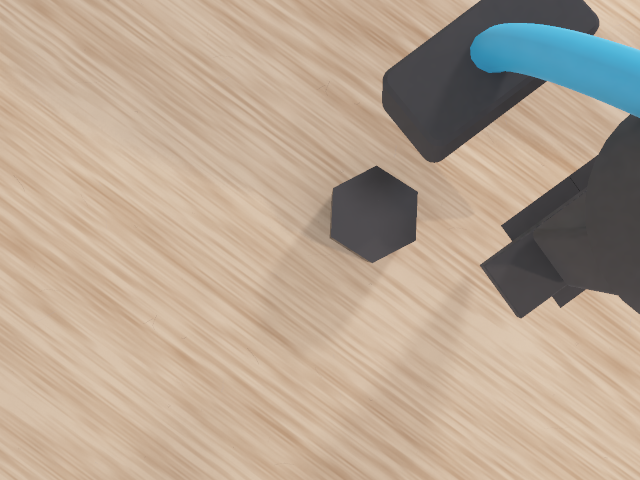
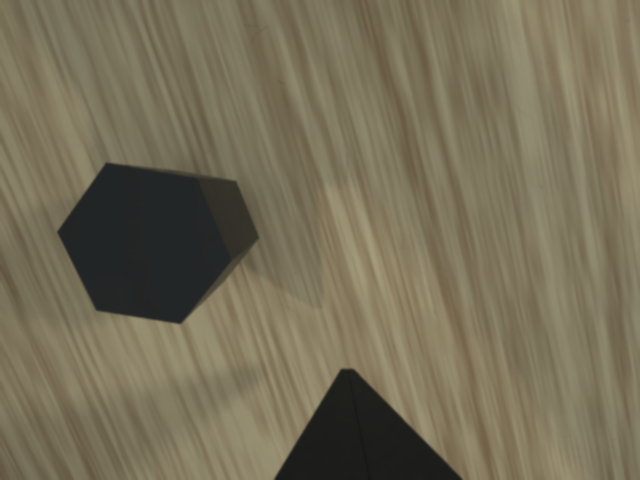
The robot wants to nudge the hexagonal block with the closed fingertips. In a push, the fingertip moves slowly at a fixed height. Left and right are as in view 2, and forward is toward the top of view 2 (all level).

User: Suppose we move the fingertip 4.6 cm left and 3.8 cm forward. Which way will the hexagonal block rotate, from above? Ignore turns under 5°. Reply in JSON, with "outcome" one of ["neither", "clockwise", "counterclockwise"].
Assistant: {"outcome": "neither"}
